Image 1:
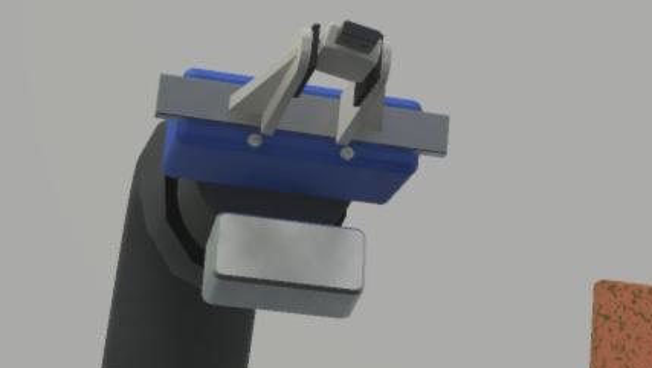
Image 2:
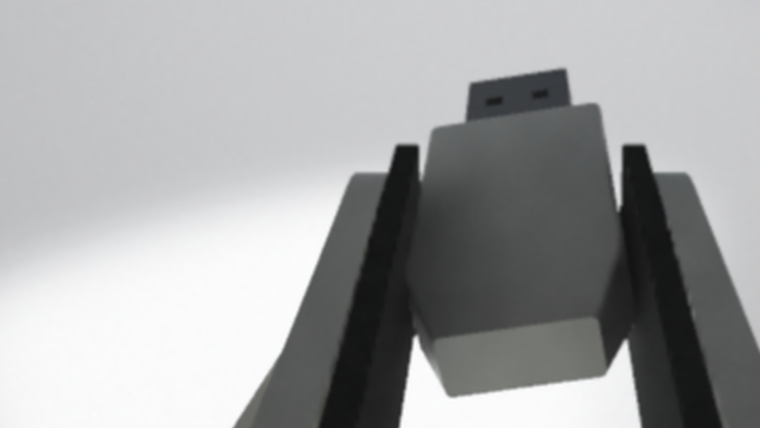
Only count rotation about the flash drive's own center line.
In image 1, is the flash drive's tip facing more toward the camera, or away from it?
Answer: Toward
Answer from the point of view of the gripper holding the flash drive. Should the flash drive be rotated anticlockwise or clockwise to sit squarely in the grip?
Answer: Clockwise
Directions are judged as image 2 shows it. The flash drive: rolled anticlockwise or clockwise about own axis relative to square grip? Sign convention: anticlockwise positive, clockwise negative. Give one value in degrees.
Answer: 10
